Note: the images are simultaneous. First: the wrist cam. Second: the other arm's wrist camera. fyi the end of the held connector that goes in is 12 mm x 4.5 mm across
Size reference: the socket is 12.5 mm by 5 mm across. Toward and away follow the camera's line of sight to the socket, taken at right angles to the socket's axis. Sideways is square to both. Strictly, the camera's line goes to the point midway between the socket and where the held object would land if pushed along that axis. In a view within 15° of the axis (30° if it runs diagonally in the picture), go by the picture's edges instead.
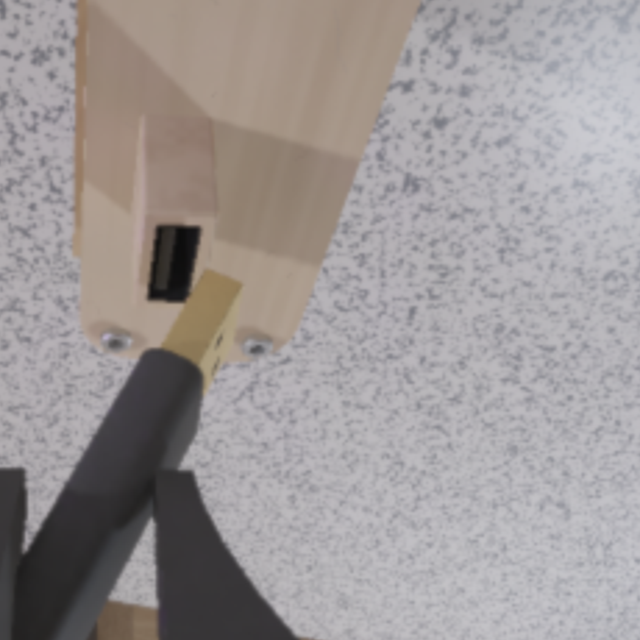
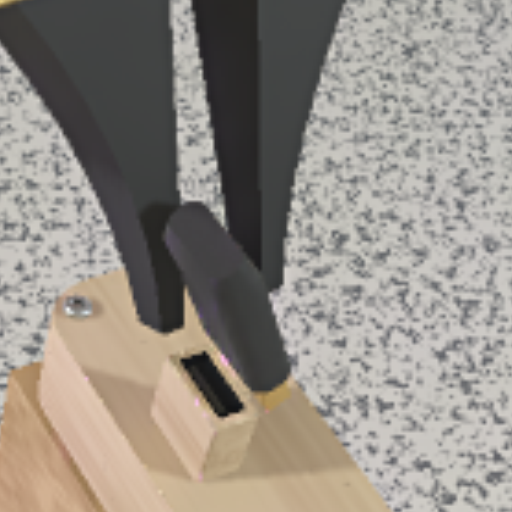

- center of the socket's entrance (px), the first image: [172, 265]
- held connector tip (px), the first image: [220, 307]
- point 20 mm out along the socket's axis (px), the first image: [177, 419]
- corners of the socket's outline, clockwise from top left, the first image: [155, 223], [203, 225], [188, 303], [145, 301]
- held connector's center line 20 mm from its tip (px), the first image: [139, 450]
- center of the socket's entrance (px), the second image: [212, 384]
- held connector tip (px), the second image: [257, 374]
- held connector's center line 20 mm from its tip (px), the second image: [239, 326]
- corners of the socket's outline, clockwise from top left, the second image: [178, 360], [205, 350], [247, 409], [219, 419]
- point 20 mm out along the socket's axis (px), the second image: [240, 299]
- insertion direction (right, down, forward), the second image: [-0.06, 0.57, 0.82]
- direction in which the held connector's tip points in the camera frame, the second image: [0.31, 0.29, 0.90]
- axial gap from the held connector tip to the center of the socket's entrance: 3.2 mm
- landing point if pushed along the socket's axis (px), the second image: [252, 387]
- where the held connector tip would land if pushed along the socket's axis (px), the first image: [219, 285]
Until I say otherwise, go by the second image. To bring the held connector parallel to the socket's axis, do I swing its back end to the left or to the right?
right
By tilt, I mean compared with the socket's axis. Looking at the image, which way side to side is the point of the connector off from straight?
Right
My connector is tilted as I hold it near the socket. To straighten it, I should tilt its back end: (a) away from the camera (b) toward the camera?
a
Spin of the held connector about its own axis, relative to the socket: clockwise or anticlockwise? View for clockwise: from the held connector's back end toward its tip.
anticlockwise
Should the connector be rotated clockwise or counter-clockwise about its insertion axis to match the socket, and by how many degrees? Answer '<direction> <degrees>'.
clockwise 3
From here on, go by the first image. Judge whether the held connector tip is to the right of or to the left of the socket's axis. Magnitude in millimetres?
right, 5.0 mm
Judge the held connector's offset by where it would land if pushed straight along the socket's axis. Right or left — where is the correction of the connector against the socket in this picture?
Left
